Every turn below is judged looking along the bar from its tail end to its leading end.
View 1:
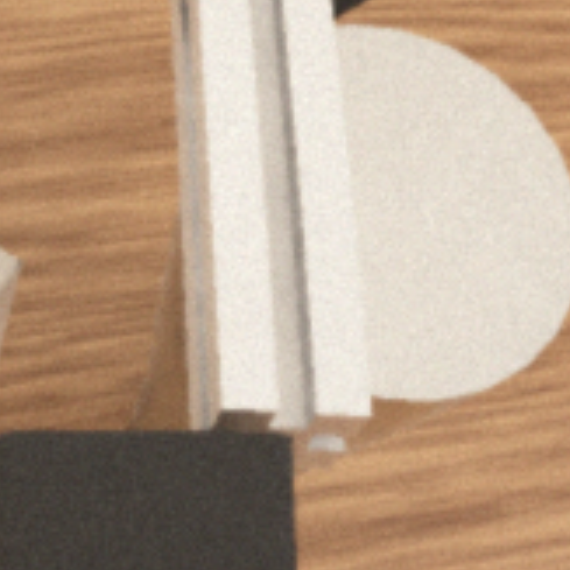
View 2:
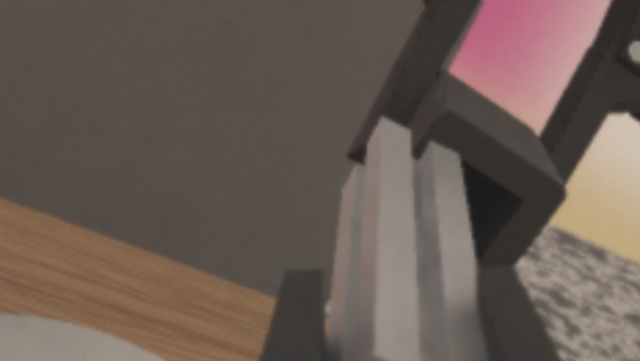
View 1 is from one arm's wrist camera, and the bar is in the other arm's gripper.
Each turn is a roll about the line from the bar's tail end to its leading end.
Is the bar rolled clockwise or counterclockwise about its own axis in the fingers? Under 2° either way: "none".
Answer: Clockwise
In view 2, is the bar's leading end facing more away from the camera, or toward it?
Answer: Away
